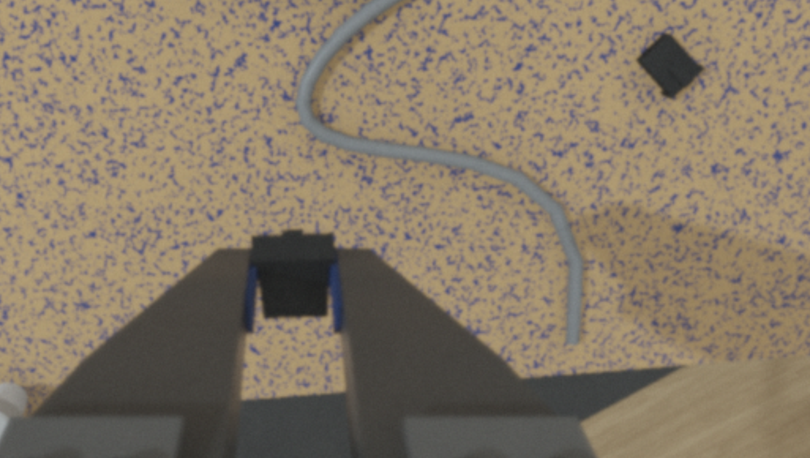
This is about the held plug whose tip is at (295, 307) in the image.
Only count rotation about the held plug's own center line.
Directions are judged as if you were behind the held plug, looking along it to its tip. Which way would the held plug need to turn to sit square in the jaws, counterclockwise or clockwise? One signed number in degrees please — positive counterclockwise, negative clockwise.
-1

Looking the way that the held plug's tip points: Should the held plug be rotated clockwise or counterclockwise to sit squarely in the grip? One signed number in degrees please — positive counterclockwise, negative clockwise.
-1
